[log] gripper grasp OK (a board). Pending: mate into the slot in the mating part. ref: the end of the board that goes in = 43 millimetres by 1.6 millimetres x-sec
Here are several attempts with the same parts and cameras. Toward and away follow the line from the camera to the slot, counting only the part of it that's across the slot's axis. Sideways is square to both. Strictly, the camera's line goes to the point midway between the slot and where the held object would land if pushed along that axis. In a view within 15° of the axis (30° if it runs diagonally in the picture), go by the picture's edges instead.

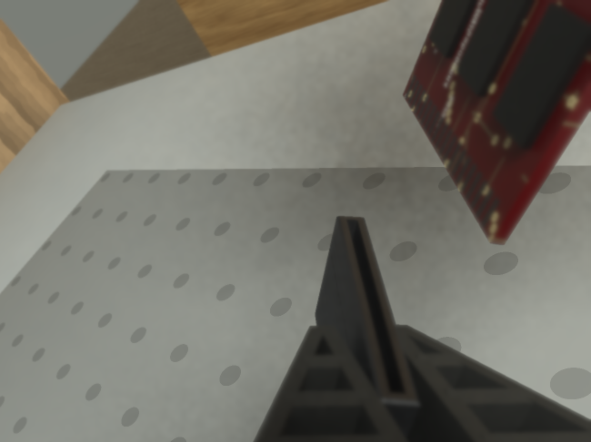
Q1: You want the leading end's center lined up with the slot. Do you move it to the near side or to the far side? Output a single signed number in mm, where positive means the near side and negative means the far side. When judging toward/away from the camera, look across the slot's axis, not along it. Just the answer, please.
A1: 6.8
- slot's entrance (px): [370, 290]

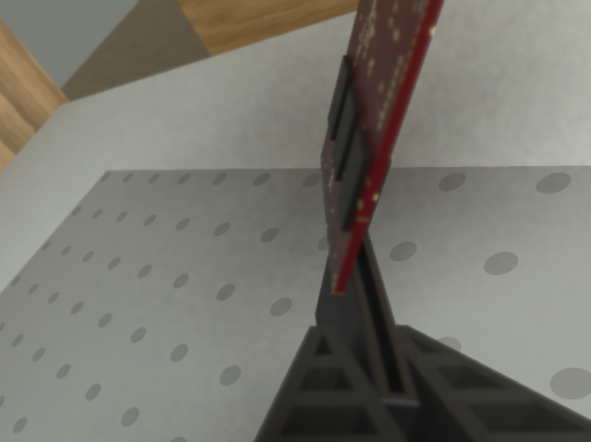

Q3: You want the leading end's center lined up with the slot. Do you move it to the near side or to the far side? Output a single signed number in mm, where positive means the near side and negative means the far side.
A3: 17.4
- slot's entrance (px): [370, 290]

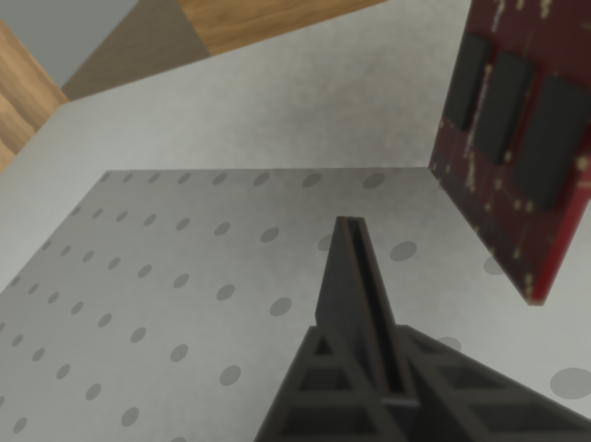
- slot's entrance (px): [370, 290]

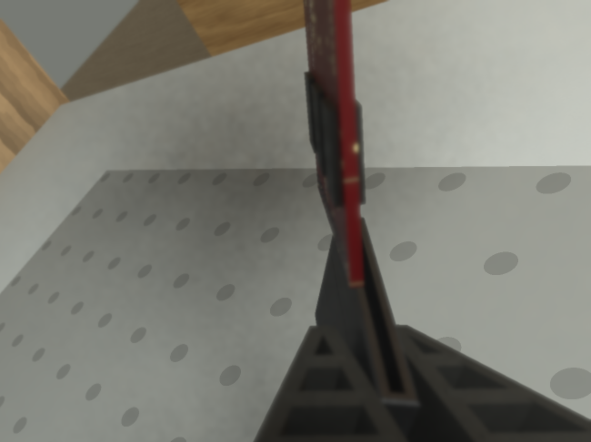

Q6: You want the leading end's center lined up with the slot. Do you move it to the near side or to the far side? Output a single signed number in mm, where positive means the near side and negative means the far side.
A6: 5.7
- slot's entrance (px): [370, 290]

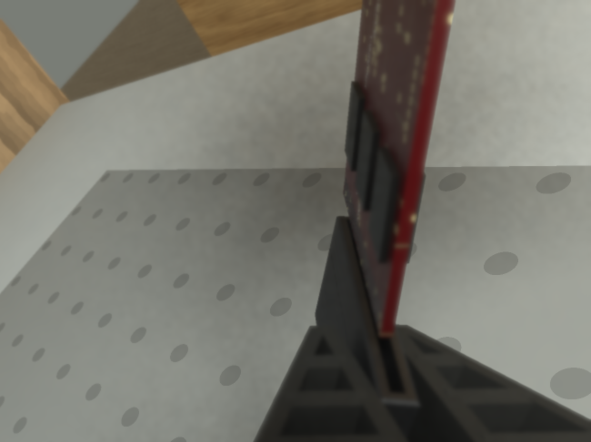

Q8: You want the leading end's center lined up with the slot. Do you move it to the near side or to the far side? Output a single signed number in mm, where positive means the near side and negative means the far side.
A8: 6.0
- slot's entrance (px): [370, 290]

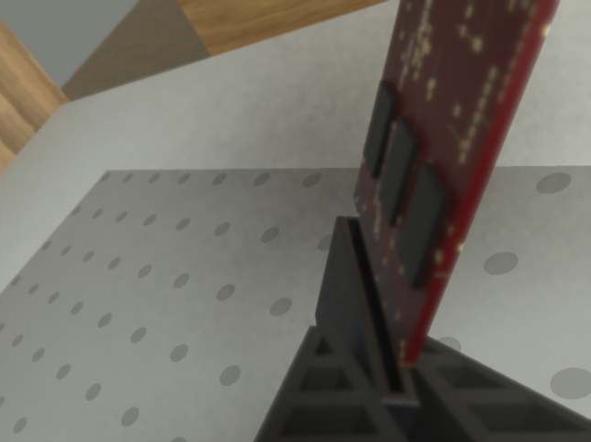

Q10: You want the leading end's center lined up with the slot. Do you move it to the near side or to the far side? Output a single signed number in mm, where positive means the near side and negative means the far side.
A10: 0.0
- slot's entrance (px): [370, 290]

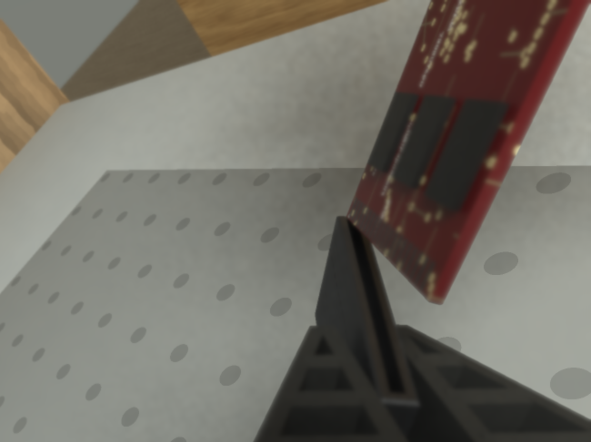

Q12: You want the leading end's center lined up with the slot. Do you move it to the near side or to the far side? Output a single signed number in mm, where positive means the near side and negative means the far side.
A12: 0.0
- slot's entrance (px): [370, 290]

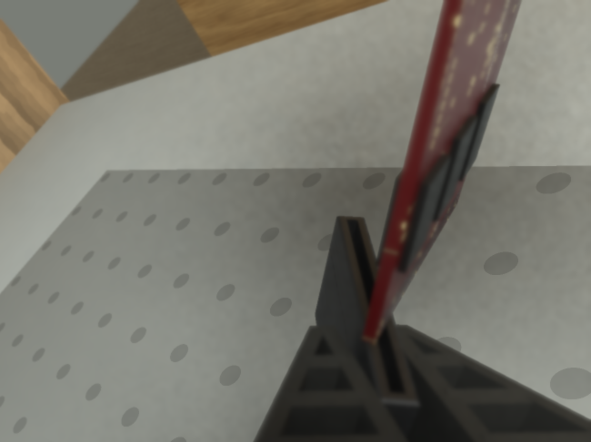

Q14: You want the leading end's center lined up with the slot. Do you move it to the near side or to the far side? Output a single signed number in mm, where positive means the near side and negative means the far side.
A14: 4.4
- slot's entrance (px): [370, 290]
